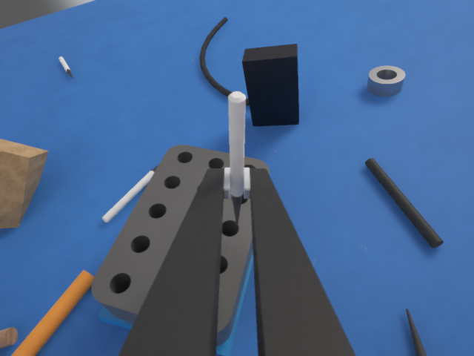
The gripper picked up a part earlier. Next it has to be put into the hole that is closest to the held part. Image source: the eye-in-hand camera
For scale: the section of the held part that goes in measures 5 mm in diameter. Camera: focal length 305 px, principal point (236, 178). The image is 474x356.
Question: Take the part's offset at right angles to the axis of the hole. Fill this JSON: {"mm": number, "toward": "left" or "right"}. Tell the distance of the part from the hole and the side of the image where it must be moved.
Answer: {"mm": 3.8, "toward": "left"}

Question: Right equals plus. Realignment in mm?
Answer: -3.8 mm

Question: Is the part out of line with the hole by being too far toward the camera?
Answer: Yes
